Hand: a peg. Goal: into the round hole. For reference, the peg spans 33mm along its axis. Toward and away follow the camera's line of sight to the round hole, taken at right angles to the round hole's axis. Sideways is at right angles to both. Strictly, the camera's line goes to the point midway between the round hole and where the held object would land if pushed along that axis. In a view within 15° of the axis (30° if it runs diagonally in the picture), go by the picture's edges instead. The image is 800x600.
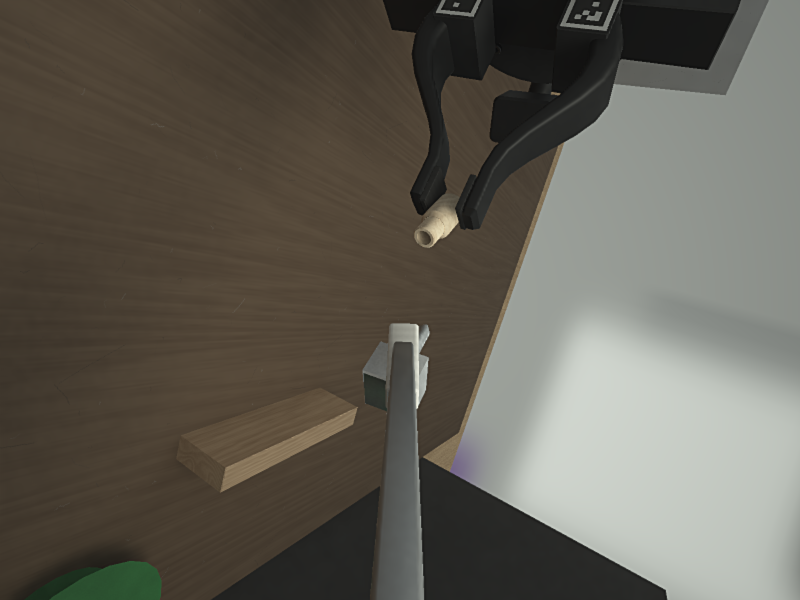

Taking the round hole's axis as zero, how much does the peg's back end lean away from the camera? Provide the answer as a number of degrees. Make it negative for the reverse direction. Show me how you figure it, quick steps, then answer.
If it were straight, the peg would be seen about 50° from end-on
It's seen about 47° from end-on
Its back end leans 50 - 47 = 3° toward the camera, so its tip points away from the camera
Answer: -3
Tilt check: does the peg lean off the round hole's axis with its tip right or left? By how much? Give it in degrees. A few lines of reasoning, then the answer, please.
Tip at (426, 325)
10 mm back along its center line: (415, 344)
If it were straight, that would be at (413, 344)
The difference has a component of 2.3 px right
At about 2.96 px/mm, that's 2.3 / 2.96 = 0.8 mm
Its back end leans asin(0.8 / 10) = 5° that way, so its tip points left
Answer: 5° left
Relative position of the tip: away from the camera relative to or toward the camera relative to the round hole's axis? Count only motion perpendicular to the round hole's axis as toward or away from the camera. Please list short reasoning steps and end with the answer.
Tip at (426, 325), round hole at (423, 237)
Gap along the axis ≈ 9.5 mm
Pushed straight in, it lands at (437, 309)
Its miss has a component of 47.7 px away from the camera
Scale that way ≈ 2.07 px/mm
Offset = 47.7 / 2.07 = 23.0 mm
Answer: away
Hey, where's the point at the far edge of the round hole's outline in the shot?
(420, 242)
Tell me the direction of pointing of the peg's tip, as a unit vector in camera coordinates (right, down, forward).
[0.40, -0.60, 0.69]
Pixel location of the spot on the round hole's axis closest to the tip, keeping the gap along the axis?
(410, 252)
